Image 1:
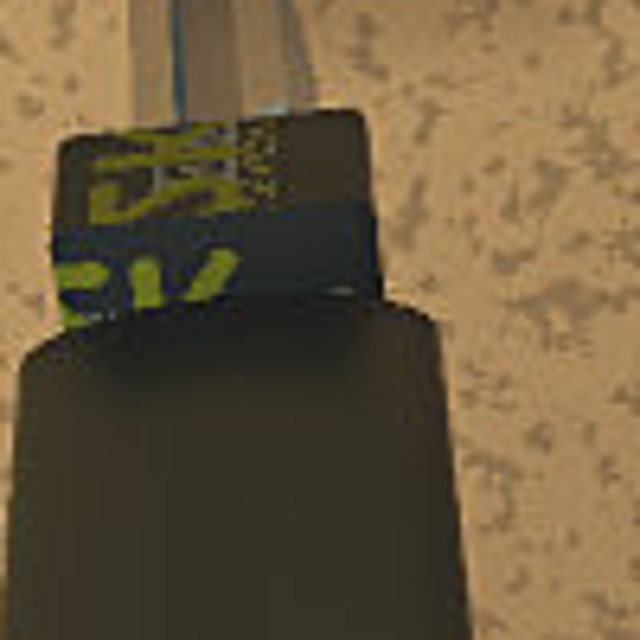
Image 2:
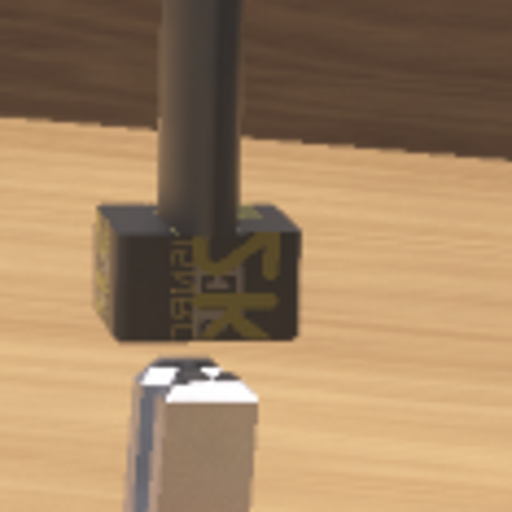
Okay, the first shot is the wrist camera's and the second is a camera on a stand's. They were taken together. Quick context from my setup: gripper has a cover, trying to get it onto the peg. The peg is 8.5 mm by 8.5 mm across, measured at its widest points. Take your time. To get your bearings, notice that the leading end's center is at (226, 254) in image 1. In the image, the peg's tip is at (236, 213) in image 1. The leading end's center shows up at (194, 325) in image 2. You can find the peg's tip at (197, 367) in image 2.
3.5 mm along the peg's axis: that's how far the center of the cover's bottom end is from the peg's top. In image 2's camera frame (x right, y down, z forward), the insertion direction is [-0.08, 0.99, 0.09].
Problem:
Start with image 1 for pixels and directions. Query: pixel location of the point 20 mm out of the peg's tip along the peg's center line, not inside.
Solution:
(252, 408)
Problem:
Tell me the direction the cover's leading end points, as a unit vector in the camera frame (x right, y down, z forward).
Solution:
[0.00, -0.59, 0.81]
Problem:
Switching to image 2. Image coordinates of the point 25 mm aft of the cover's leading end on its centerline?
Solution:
(201, 39)
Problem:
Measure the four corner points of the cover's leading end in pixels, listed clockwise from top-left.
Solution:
(91, 309), (270, 307), (301, 341), (115, 344)
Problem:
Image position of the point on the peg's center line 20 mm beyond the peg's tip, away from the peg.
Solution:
(214, 139)
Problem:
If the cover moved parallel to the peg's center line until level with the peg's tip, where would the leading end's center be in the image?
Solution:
(191, 365)
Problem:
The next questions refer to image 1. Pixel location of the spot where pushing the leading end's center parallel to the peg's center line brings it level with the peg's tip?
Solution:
(224, 222)
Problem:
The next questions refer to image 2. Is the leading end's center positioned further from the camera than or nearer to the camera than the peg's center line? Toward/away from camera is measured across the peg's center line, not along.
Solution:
further
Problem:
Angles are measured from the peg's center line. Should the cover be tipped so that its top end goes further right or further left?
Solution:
right
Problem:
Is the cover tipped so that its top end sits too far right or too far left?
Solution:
left
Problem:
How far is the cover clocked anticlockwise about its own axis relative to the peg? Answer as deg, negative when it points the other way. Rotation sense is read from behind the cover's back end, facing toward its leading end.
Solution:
-12
